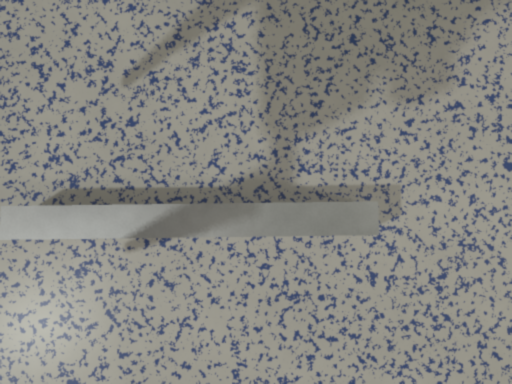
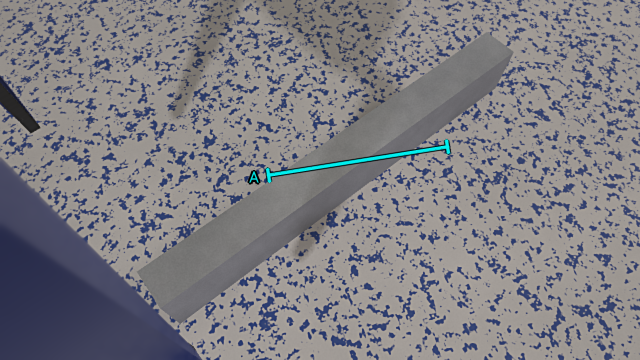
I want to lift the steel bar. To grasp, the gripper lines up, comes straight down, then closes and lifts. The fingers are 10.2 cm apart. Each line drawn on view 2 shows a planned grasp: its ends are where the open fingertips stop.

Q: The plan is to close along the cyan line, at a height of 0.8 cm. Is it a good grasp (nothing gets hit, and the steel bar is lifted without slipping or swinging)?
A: No.

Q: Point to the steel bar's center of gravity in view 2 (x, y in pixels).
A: [349, 163]
